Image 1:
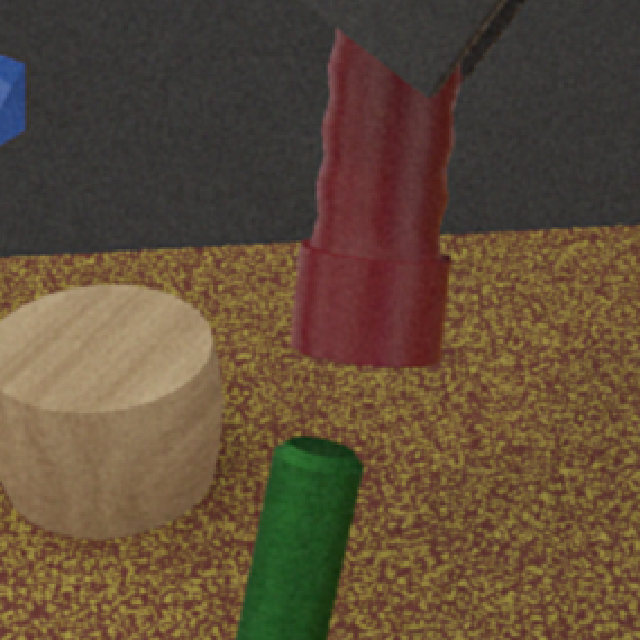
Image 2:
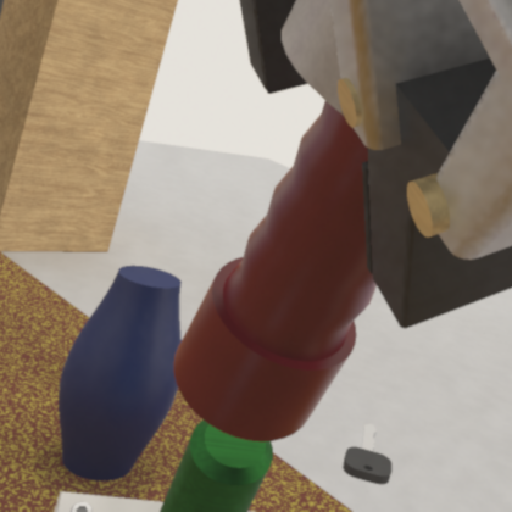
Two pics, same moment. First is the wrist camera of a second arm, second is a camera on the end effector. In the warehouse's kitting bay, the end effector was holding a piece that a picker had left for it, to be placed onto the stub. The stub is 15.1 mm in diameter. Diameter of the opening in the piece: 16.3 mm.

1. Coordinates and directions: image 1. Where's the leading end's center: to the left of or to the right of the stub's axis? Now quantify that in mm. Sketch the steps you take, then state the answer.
Leading end at [365, 351], stub at [321, 446]
Gap along the axis ≈ 16.9 mm
Pushed straight on, it lands at [343, 451]
Its miss has a component of 22.8 px to the right
Scale that way ≈ 6.17 px/mm
Offset = 22.8 / 6.17 = 3.7 mm
Answer: Right, 3.7 mm

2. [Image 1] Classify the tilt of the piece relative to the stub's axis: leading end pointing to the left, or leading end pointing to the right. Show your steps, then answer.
Leading end at [365, 351]
30 mm back along its center line: [384, 165]
If it were straight, that would be at [403, 169]
The difference has a component of 19.4 px to the left
At about 6.36 px/mm, that's 19.4 / 6.36 = 3.1 mm
Its rear end leans asin(3.1 / 30) = 6° that way, so its leading end points to the right
Answer: Right
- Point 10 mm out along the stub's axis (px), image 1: [333, 388]
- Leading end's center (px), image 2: [245, 380]
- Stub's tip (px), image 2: [235, 440]
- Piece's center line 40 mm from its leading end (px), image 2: [353, 194]
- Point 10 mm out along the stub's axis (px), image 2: [252, 403]
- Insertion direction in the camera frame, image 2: [-0.39, 0.80, 0.46]
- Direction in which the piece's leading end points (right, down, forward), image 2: [-0.47, 0.79, 0.40]
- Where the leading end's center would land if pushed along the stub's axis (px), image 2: [216, 445]

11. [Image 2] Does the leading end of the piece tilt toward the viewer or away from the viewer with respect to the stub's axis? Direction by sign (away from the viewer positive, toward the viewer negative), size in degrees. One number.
-3

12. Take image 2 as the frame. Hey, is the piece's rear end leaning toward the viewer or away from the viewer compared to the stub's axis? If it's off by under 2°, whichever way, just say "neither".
Away
